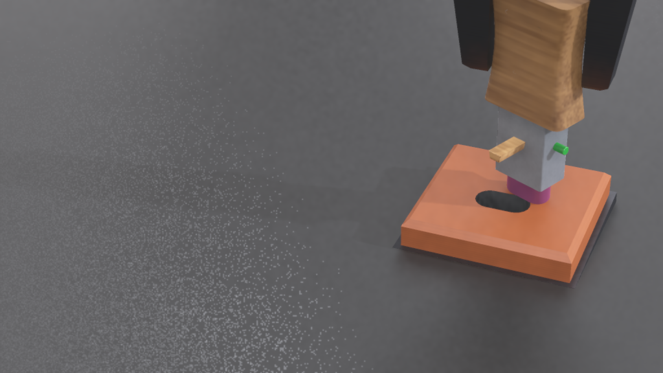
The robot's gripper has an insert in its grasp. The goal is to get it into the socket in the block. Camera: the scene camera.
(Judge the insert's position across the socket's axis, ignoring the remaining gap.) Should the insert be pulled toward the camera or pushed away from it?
pulled

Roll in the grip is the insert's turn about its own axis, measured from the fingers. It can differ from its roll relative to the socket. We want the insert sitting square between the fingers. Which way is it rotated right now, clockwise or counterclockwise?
Right now it's rotated clockwise, by 24°.

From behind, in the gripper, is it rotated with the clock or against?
with

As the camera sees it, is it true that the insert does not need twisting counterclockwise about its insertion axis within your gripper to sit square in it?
No

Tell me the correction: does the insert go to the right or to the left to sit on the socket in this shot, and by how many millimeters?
To the left, 5.7 millimeters

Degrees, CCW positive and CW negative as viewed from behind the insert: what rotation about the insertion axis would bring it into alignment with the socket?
24°
